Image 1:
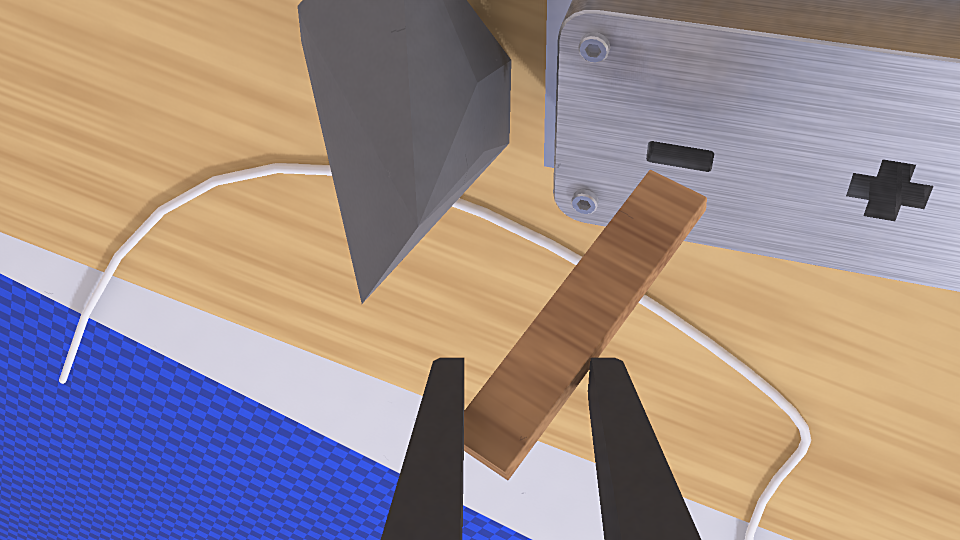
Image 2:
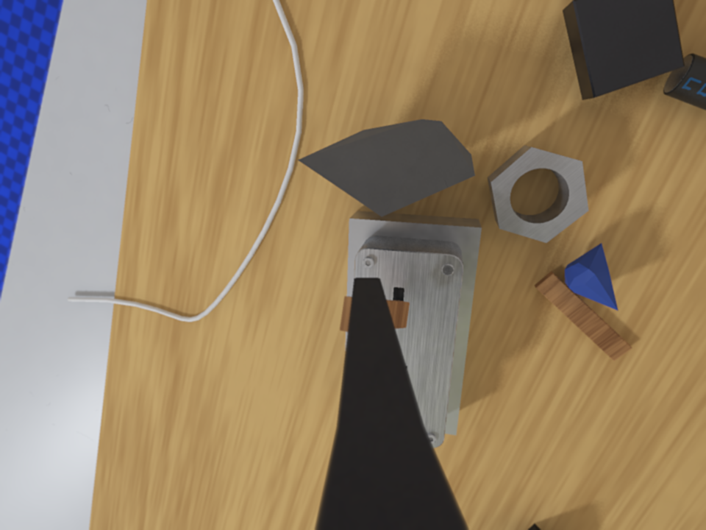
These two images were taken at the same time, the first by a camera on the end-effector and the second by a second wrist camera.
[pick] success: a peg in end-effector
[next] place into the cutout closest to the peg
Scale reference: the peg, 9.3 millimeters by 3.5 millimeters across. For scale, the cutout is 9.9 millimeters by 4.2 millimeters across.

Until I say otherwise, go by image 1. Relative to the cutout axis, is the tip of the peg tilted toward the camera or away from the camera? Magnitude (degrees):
17° toward
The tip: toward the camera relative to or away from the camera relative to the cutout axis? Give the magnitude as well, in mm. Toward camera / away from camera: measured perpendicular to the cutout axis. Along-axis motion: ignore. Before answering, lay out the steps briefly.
Image 1: tip at x=677, y=190, cutout at x=679, y=156
Image 2: tip at x=403, y=314, cutout at x=398, y=299
Let g be the gap along the axis, d the offset away from image 1's camera, and s the offset to the right in image 1
s ≈ 0.9 mm
In image 1 it looks 4.6 mm out along the axis: 0.64 g + 0.77 d = 4.6
In image 2 it looks 3.1 mm across the axis (right is positive): -0.99 d + 0.1 s = 3.1
Solving: g = 10.8 mm, d = -3.0 mm
=> 3.0 mm toward
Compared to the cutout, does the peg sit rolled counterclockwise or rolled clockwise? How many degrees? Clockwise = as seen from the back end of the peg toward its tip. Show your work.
Across its tip, its midline runs from x=649, y=176 to x=706, y=204
Matched to the cutout, that would run from x=649, y=176 to x=706, y=204
So it's rolled about 0°
=> 0°
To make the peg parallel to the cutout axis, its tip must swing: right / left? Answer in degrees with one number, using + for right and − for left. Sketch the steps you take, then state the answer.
Tip at x=677, y=190
30 mm back along its center line: x=556, y=352
If it were straight, that would be at x=637, y=349
The difference has a component of 80.0 px left
At about 7.96 px/mm, that's 80.0 / 7.96 = 10.1 mm
Its back end leans asin(10.1 / 30) = 20° that way, so its tip points right
=> -20
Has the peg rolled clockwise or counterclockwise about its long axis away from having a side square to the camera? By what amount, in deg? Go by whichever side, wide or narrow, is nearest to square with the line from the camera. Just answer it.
19° counterclockwise
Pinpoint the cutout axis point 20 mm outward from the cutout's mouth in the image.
x=656, y=247
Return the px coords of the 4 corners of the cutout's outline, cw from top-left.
x=648, y=140, x=714, y=151, x=711, y=172, x=645, y=161
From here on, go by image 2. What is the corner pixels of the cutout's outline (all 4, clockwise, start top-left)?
x=393, y=286, x=404, y=287, x=402, y=312, x=392, y=310
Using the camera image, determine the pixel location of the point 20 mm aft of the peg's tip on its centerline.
x=383, y=314
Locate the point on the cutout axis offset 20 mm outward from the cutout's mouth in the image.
x=392, y=320
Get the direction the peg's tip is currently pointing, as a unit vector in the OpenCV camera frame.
[0.43, 0.10, 0.90]
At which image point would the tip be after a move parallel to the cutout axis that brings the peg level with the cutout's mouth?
x=405, y=303
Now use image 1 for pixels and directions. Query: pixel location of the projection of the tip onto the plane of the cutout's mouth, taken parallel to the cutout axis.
x=689, y=142
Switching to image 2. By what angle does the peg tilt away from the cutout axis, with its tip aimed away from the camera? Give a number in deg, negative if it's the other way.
19
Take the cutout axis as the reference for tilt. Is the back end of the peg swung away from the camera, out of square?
No
